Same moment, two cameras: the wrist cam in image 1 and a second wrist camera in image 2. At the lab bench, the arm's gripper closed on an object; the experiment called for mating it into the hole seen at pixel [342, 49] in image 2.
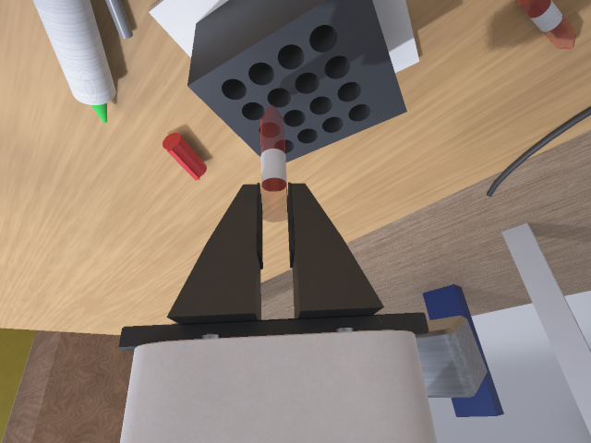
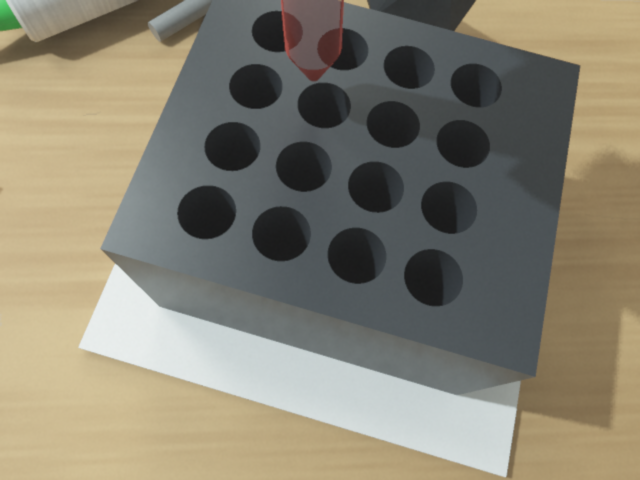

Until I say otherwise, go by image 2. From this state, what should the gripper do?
Swing the object's back end 3° right, pivoting on its tip. Shift the object 5.1 mm right and 11.5 mm away from the camera. Then push it straight in.
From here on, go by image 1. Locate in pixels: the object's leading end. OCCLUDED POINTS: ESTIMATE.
(271, 106)
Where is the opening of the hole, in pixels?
(261, 74)
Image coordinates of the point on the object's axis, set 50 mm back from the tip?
(274, 207)
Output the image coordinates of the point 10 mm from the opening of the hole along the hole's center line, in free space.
(261, 90)
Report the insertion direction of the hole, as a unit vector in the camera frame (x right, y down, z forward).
[-0.07, -0.87, 0.49]
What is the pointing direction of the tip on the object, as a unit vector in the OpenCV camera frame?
[-0.05, -0.90, 0.44]
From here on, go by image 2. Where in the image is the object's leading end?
(313, 76)
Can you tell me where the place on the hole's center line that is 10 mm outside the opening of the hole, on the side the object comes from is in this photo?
(347, 13)
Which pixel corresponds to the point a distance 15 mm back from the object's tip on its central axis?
(312, 20)
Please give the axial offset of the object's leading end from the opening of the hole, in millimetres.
5.6 mm
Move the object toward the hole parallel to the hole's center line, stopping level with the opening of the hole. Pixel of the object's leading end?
(312, 93)
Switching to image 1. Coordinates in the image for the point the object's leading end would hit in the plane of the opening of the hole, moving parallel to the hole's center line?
(271, 98)
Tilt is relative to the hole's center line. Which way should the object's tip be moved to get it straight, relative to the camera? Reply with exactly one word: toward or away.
away
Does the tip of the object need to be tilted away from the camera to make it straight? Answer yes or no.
yes
